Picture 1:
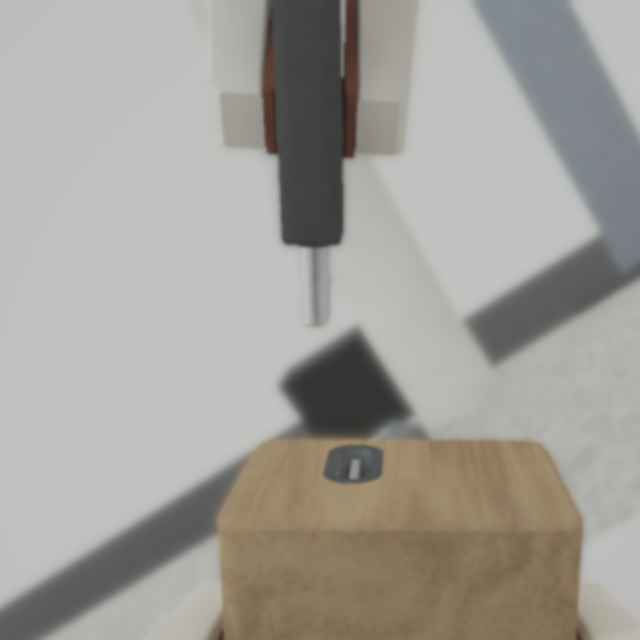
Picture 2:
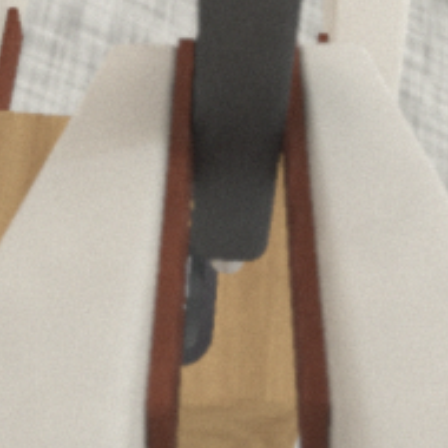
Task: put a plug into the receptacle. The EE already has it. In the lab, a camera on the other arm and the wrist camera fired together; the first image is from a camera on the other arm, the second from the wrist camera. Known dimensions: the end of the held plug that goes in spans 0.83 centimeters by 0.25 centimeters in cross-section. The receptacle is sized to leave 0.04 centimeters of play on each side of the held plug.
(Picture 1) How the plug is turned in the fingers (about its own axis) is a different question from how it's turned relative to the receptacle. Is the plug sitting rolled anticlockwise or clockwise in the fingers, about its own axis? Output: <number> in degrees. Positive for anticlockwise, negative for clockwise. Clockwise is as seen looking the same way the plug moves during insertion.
-1.7
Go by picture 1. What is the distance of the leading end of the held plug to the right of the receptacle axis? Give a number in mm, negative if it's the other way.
-3
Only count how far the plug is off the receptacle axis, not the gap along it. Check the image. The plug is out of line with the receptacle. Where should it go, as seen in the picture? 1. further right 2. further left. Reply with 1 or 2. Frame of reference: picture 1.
1
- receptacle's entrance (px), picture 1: [354, 463]
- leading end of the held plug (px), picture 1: [316, 319]
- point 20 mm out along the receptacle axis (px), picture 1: [351, 252]
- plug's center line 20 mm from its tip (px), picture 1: [310, 82]
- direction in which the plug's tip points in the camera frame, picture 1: [-0.01, 0.96, 0.30]
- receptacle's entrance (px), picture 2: [182, 294]
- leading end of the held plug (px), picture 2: [228, 218]
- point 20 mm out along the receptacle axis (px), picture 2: [184, 191]
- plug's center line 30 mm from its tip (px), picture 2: [245, 5]
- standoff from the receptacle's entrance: 14 mm
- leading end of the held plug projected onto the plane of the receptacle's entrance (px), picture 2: [223, 287]
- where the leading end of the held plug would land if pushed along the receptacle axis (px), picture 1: [320, 465]
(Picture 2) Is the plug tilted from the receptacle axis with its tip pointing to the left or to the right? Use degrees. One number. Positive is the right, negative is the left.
+0.1
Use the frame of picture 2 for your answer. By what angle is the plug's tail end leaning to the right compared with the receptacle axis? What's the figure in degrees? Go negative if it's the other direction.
-0.1
